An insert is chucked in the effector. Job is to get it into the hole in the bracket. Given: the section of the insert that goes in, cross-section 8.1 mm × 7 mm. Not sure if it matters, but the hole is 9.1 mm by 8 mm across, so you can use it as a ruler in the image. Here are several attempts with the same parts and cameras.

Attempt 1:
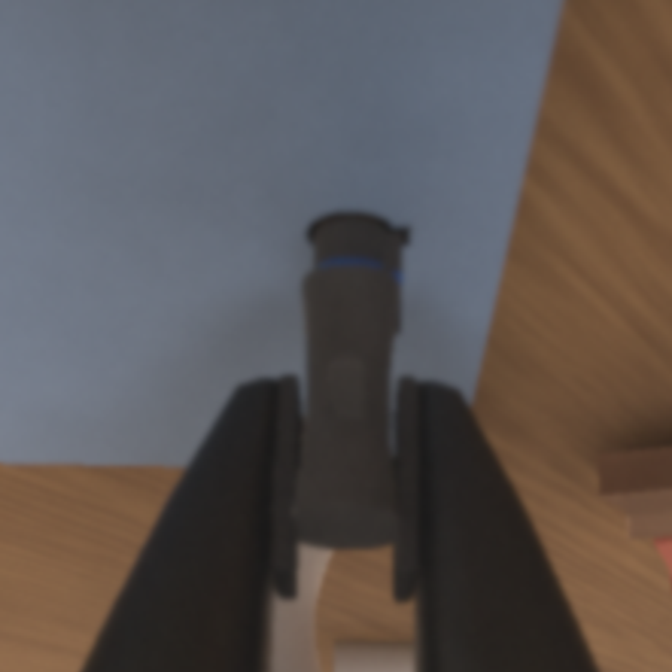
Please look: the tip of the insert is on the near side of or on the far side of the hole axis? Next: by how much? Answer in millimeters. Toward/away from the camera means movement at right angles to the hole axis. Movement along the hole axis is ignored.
0.0 mm
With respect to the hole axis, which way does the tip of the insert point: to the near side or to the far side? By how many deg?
0°
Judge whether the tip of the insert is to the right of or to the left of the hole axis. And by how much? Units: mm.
0.0 mm
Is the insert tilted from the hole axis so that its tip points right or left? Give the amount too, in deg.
0°

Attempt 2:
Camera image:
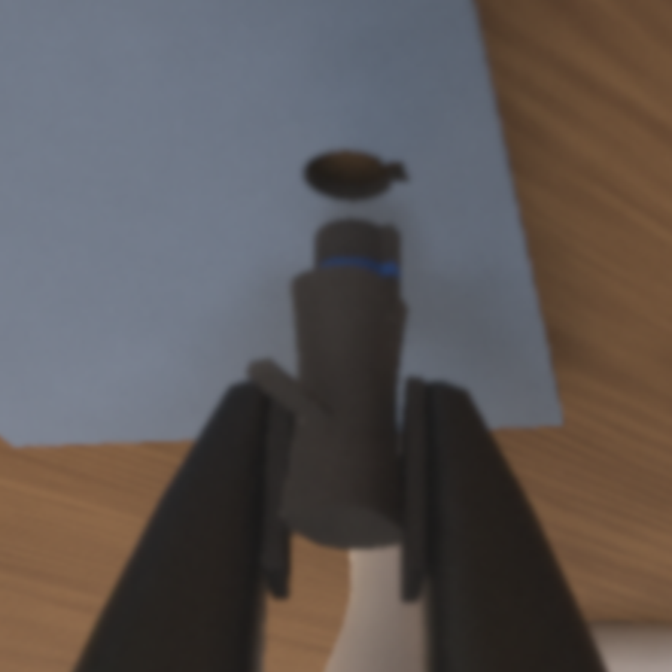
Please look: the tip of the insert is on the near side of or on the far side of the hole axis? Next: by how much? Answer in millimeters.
2.4 mm to the far side
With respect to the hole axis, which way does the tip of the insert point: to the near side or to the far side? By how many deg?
0°
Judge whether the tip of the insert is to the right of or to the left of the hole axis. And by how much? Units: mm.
0.6 mm right
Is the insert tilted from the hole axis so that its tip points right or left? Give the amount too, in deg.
2° left

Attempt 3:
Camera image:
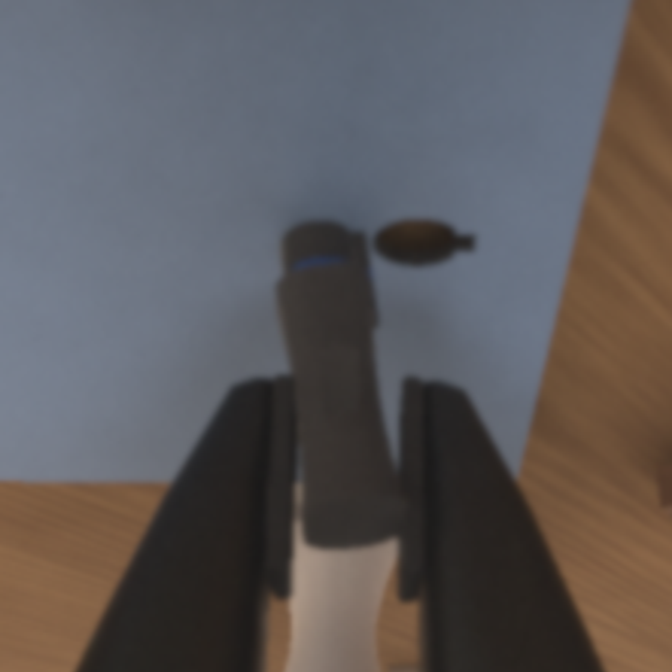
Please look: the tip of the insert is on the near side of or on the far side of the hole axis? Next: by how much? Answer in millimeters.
1.6 mm to the near side
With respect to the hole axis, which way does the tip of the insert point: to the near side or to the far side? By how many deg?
1° to the far side
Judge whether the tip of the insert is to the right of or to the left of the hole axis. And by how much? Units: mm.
9.5 mm left
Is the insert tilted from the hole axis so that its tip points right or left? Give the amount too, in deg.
8° left

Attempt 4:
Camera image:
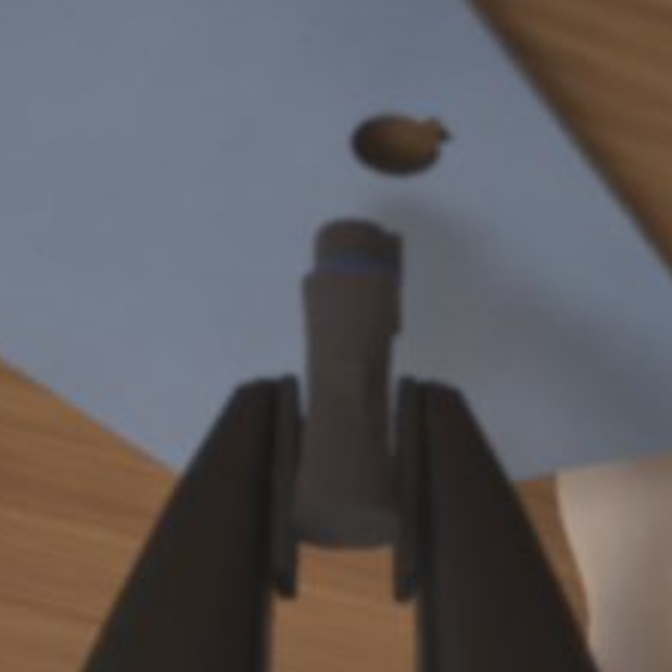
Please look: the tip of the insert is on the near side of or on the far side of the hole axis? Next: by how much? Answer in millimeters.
3.2 mm to the far side
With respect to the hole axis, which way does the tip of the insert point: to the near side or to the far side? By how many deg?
7° to the near side
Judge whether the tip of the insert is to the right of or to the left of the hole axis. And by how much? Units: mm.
2.8 mm left
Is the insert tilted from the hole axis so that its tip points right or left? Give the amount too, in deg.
6° left

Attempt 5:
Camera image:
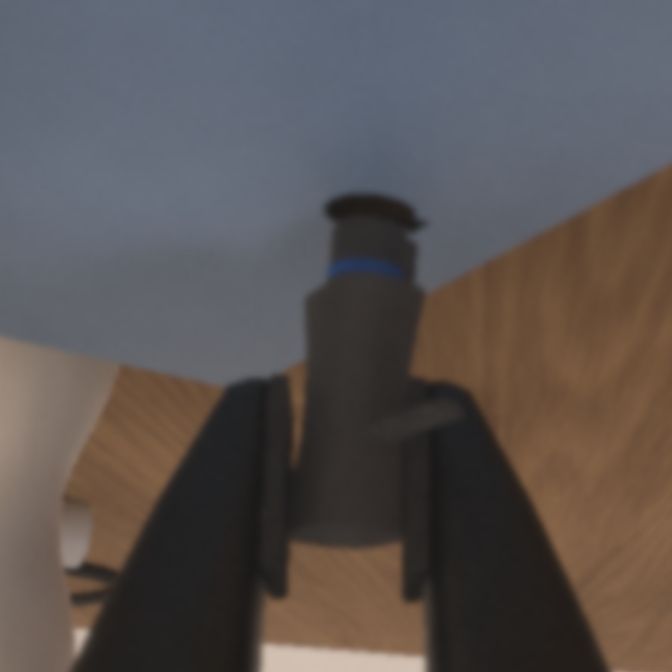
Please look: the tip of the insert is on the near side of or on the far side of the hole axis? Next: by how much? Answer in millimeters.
0.1 mm to the far side
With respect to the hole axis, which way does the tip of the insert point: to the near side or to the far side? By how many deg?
0°
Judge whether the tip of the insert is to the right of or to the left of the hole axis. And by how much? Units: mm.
0.1 mm right
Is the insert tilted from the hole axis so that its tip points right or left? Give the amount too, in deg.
0°

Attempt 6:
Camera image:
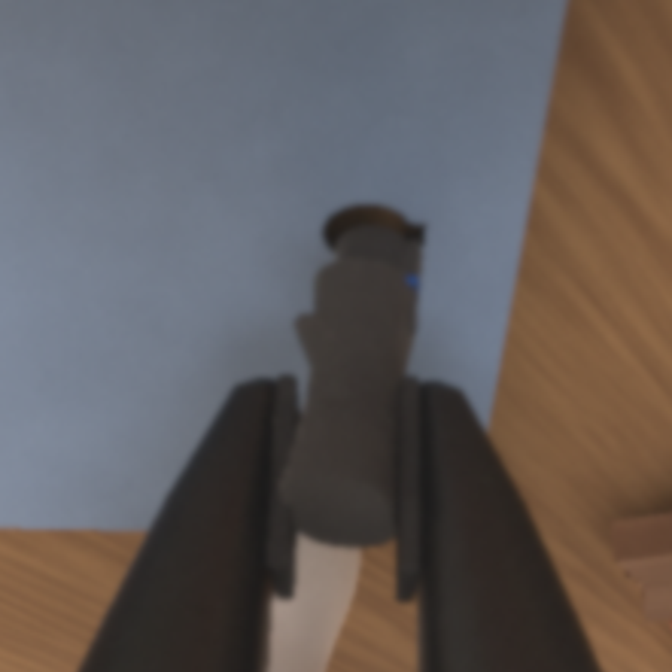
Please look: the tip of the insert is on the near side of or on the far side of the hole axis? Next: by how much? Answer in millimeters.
1.5 mm to the far side
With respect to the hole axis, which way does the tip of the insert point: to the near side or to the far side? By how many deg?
0°
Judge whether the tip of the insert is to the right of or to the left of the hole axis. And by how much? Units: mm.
0.6 mm right
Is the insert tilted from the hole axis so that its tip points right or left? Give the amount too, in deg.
5° right
